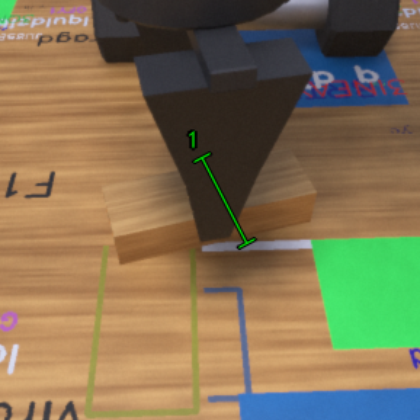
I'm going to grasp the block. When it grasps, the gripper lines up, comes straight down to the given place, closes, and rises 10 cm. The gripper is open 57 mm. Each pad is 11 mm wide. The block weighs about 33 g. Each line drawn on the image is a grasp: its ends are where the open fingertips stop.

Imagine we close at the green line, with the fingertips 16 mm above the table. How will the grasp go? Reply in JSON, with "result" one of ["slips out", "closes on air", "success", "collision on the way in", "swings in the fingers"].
{"result": "success"}
